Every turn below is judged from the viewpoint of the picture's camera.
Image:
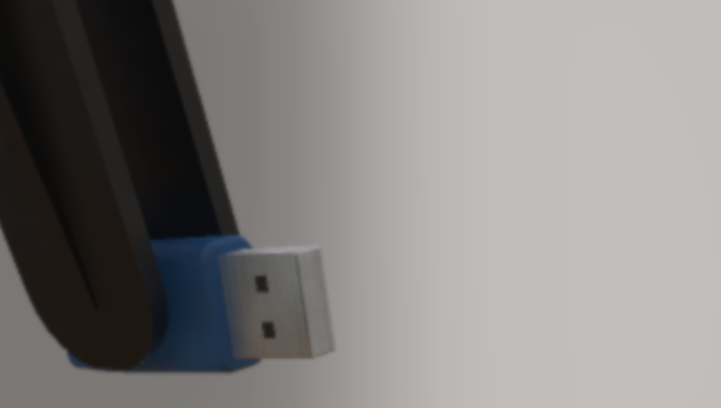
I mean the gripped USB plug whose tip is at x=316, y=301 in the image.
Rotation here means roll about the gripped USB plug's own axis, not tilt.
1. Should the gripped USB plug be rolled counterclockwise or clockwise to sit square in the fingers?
Counterclockwise
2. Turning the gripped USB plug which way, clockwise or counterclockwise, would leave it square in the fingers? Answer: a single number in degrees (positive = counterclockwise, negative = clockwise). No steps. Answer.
14
